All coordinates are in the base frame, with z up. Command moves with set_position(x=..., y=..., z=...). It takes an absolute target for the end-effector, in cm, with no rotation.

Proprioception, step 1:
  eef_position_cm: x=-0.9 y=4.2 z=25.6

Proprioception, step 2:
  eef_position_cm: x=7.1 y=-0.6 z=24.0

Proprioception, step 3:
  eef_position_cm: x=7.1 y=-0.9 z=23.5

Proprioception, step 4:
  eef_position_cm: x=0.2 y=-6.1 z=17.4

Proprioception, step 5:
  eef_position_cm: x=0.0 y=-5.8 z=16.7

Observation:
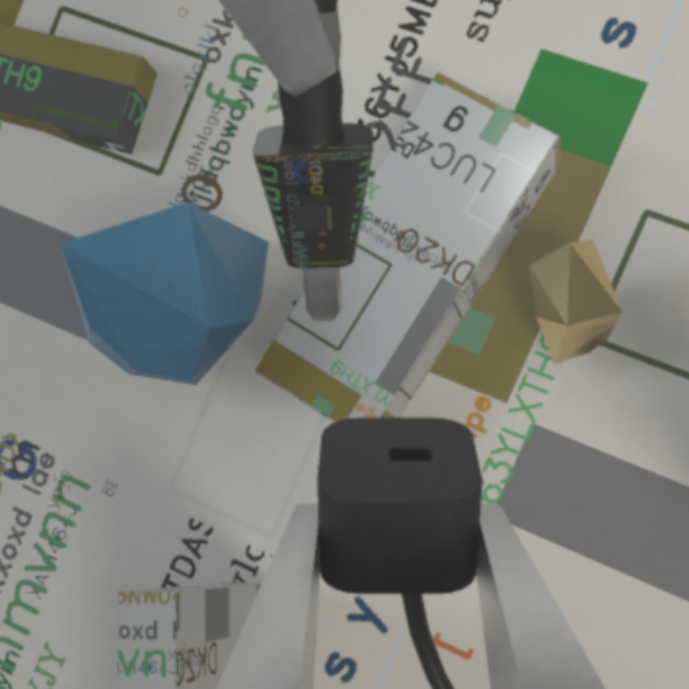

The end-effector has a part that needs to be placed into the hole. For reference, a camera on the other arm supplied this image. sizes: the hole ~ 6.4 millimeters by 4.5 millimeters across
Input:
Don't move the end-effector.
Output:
set_position(x=0.0, y=-5.8, z=16.7)

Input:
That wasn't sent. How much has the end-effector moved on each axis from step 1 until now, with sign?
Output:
x=0.9 y=-10.0 z=-8.9
